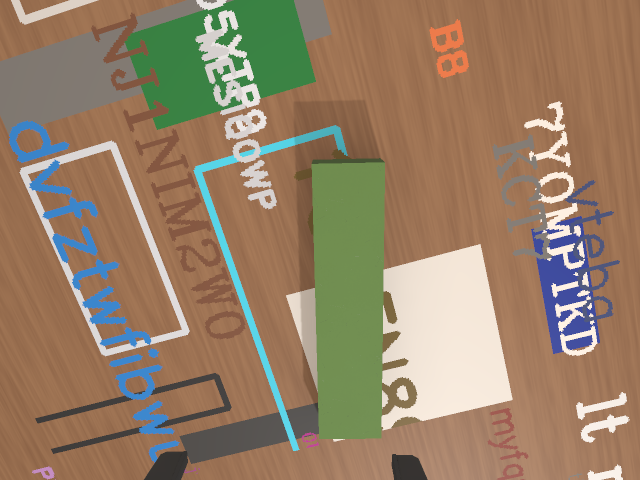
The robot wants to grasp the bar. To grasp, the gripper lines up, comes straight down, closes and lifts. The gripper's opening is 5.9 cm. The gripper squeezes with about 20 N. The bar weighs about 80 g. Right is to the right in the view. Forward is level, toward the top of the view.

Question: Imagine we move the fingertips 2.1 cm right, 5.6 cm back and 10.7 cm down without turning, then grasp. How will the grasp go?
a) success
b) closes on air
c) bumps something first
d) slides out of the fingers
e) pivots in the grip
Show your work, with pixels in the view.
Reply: Open fingertips: [290, 405] and [400, 407]
Their height above the table: 1.0 cm
Way in: clear.
The fingers overlap it by 0.9 cm from their tips.
Width at the pads: 3.2 cm
Once gripped, the pads press on it head-on.
Weight: about 80 g
Center of mass: [348, 304], 5.9 cm horizontally from the middle of where it's gripped
The pads can hold that.
Answer: a

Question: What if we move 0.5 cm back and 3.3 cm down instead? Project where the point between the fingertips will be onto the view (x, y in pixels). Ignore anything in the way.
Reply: [296, 403]

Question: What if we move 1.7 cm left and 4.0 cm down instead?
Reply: [252, 380]

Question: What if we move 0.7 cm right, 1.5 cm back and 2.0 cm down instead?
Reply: [314, 453]

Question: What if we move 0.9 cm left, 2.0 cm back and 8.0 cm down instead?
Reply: [283, 371]

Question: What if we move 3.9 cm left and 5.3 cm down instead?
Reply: [202, 362]
